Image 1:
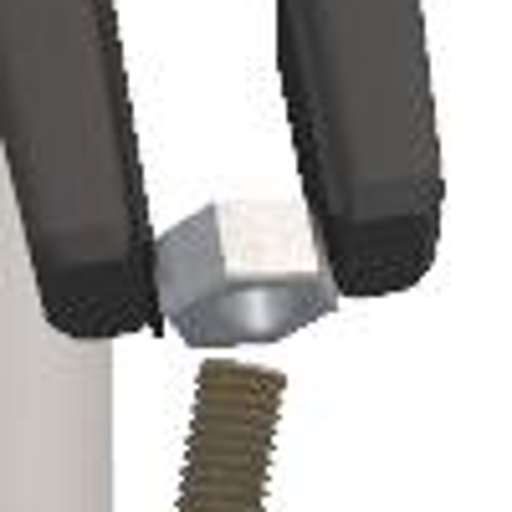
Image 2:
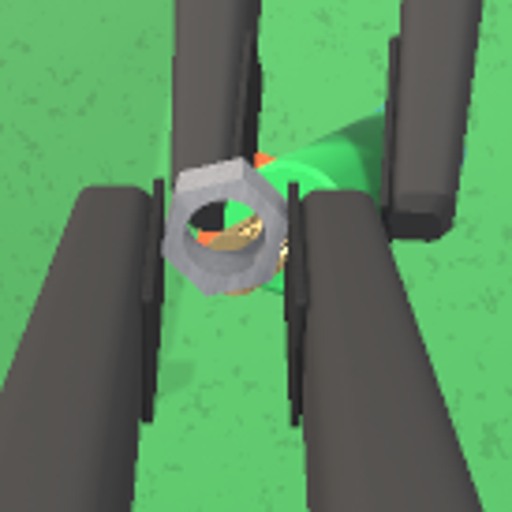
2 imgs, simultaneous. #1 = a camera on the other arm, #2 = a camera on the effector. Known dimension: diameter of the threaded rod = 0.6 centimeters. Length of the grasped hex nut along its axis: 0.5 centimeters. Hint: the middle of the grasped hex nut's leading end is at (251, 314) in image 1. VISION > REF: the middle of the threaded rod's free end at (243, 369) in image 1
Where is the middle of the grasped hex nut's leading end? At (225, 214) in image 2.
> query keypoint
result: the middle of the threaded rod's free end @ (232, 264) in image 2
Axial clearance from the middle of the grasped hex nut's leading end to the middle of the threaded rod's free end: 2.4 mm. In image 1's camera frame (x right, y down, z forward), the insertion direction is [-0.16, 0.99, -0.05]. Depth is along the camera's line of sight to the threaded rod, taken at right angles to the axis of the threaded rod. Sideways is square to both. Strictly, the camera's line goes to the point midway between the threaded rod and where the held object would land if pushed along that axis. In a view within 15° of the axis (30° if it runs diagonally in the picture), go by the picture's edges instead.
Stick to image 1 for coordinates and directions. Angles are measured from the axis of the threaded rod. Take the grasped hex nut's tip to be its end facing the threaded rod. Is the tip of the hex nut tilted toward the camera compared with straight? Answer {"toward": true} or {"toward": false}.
{"toward": true}
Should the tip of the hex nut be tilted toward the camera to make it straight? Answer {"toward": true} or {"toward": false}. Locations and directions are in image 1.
{"toward": false}
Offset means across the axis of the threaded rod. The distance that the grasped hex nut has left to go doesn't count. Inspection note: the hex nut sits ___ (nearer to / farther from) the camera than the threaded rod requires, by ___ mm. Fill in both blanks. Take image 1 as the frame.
Nearer to, 4.9 mm
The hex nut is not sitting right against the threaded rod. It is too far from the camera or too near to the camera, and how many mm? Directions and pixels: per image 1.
Too near to the camera, by 4.9 mm.
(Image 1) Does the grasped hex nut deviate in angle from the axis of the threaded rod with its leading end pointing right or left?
right
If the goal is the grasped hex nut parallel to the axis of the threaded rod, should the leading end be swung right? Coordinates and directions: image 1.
no
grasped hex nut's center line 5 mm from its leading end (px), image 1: (238, 239)
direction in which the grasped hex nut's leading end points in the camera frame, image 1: [0.15, 0.95, -0.26]
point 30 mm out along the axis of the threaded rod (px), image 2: (98, 350)
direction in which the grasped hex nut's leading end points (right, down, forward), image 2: [0.01, -0.33, 0.94]
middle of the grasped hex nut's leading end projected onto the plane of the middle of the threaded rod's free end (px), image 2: (233, 209)
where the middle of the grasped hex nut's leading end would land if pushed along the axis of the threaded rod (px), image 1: (245, 353)
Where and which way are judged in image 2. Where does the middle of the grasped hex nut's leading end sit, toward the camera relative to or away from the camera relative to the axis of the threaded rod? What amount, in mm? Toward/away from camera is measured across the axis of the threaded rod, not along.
toward, 2.7 mm
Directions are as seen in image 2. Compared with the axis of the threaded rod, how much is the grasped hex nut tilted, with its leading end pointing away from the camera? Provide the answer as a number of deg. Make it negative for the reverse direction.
9
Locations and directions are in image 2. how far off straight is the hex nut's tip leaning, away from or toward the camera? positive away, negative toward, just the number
+9°
